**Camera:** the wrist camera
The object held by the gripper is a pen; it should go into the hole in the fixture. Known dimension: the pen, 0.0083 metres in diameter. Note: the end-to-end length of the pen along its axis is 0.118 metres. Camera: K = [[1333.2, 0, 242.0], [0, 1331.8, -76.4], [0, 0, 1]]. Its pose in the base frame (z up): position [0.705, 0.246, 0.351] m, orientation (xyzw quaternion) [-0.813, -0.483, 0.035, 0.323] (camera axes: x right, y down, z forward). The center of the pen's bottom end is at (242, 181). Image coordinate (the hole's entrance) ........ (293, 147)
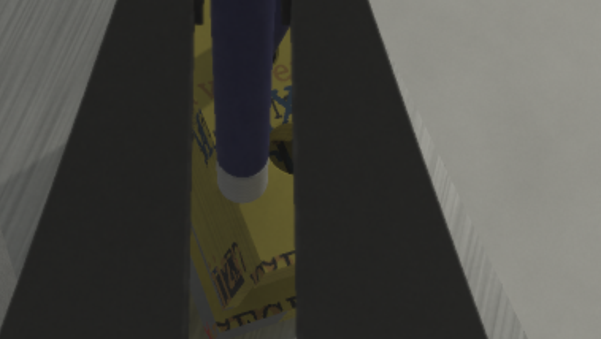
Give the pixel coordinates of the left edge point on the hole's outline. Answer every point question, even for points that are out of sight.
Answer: (266, 144)
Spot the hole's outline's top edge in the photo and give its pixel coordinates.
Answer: (293, 122)
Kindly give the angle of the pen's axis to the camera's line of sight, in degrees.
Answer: 22°
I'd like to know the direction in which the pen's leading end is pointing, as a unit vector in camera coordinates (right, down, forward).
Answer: [0.00, 0.54, 0.84]
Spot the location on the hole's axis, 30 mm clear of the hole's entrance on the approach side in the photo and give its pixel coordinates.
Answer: (349, 64)
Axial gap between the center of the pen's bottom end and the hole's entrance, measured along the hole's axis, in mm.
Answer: 2 mm
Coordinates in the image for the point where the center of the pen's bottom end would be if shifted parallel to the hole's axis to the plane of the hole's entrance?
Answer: (239, 186)
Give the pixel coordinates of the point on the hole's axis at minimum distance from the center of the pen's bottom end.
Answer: (297, 143)
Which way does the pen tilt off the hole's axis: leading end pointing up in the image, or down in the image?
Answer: Up
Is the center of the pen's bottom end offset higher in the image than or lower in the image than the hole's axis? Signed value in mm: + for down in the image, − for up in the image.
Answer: 8
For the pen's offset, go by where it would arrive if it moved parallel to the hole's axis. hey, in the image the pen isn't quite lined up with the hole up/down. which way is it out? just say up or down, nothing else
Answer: down
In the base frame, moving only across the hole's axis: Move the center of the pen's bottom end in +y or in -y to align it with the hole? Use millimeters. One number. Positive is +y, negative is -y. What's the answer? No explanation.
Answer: 13
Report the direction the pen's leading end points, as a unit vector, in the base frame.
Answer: [0.11, 0.24, -0.97]
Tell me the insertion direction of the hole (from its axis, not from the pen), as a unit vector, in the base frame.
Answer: [0.00, 0.00, -1.00]
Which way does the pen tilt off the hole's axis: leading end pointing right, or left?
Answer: Right
